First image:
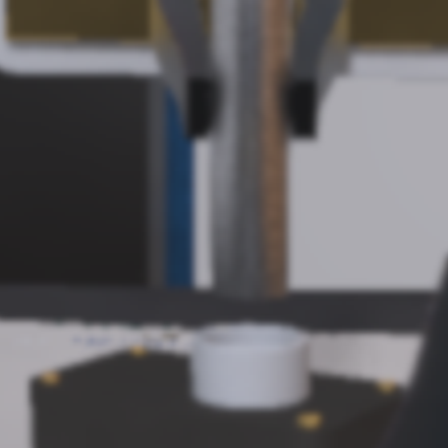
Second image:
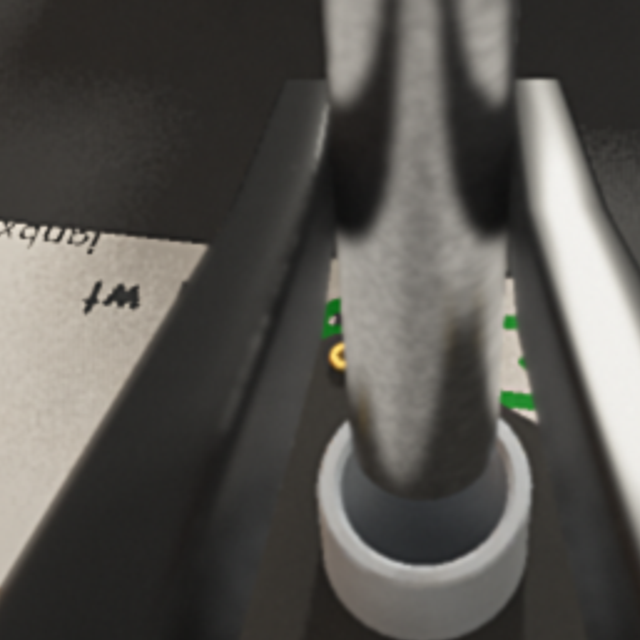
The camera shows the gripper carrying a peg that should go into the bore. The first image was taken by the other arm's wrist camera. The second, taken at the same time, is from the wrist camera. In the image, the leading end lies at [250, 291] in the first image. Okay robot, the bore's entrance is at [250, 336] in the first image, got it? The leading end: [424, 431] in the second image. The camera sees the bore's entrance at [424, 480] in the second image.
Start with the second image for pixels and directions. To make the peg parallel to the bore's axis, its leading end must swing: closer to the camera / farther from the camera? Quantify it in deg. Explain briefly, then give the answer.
Leading end at [424, 431]
50 mm back along its center line: [421, 96]
If it were straight, that would be at [419, 96]
The difference has a component of 0.0 px farther from the camera
At about 7.83 px/mm, that's 0.0 / 7.83 = 0.0 mm
Its upper end leans asin(0.0 / 50) = 0° that way
=> 0°
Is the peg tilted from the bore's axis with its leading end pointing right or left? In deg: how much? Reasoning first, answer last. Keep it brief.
Leading end at [424, 431]
50 mm back along its center line: [421, 96]
If it were straight, that would be at [419, 96]
The difference has a component of 1.5 px right
At about 11.44 px/mm, that's 1.5 / 11.44 = 0.1 mm
Its upper end leans asin(0.1 / 50) = 0° that way
=> 0°
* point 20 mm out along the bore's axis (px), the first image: [250, 241]
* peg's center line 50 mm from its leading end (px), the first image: [251, 48]
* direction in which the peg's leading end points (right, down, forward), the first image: [-0.02, 1.00, 0.05]
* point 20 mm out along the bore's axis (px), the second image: [423, 373]
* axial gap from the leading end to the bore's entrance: 9.4 mm
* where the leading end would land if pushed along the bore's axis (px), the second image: [424, 479]
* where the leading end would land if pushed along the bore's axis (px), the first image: [250, 336]
